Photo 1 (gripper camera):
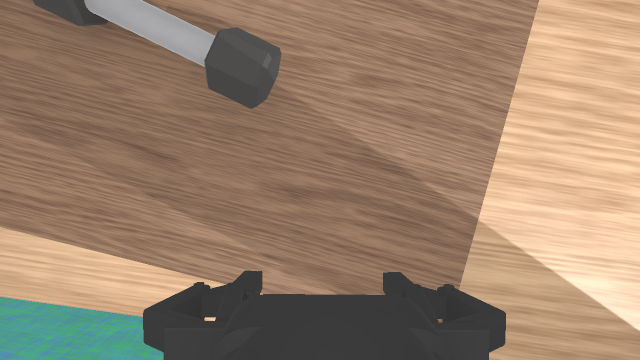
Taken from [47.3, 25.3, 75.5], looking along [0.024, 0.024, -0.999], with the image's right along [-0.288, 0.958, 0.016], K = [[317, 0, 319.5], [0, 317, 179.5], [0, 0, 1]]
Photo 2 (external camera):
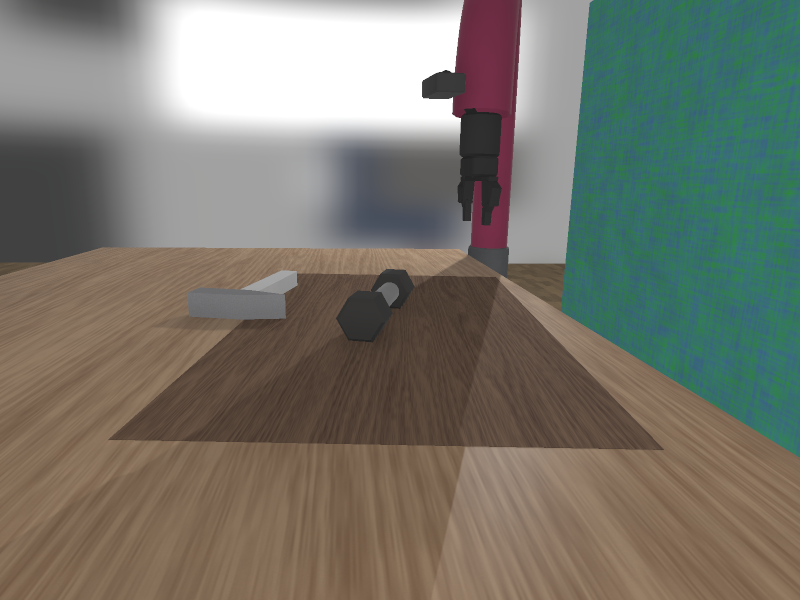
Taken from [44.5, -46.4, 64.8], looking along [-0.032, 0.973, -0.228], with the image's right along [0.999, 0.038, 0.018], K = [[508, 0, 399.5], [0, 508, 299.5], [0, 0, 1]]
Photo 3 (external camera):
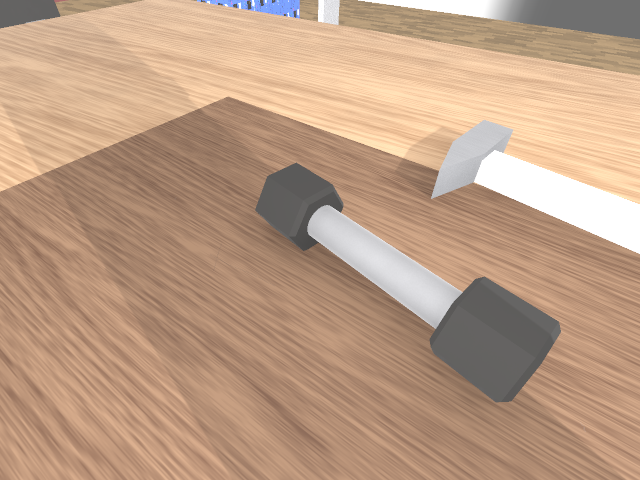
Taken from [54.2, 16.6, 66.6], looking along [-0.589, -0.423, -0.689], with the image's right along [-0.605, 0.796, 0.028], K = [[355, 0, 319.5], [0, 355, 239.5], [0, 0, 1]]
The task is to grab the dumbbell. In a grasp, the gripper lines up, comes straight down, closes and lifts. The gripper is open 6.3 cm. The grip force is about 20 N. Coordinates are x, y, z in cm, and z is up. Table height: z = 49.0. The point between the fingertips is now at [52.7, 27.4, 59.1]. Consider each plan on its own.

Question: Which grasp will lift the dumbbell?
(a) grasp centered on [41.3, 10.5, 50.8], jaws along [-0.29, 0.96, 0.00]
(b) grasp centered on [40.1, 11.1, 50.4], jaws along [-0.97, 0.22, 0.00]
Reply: (b)
